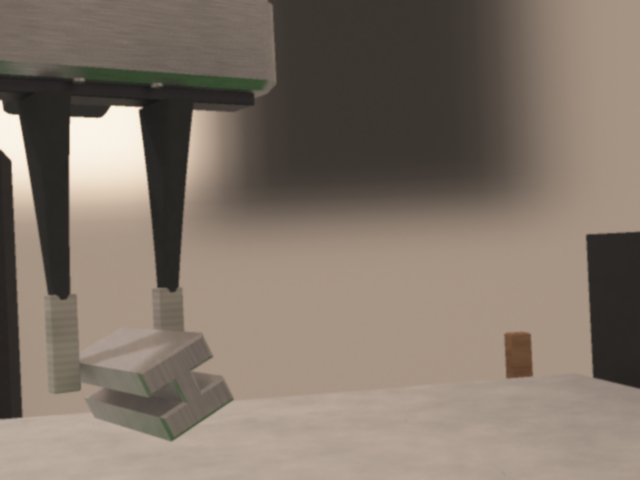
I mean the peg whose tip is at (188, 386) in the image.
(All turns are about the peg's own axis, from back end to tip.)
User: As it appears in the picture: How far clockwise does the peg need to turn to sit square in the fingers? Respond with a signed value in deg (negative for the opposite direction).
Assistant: 25
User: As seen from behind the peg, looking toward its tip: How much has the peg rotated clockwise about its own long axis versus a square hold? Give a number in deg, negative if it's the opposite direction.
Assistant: 25
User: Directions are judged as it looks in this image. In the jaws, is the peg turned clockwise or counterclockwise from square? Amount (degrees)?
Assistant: 25° counterclockwise
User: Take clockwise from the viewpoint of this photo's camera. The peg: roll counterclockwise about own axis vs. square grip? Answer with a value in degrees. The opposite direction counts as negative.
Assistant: 25
